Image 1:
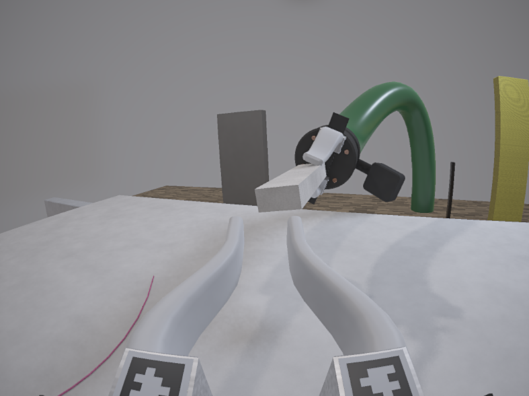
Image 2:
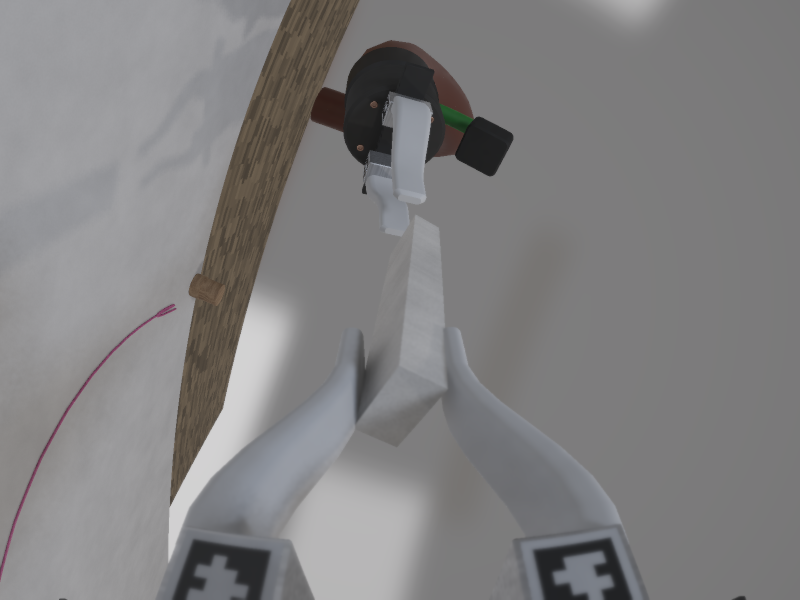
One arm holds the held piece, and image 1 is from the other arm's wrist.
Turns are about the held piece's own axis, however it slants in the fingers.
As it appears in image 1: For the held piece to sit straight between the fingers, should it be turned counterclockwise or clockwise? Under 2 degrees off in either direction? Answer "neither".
Clockwise
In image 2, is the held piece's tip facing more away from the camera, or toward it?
Away
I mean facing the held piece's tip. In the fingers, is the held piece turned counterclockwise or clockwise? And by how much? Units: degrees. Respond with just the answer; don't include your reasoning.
Counterclockwise, 30 degrees
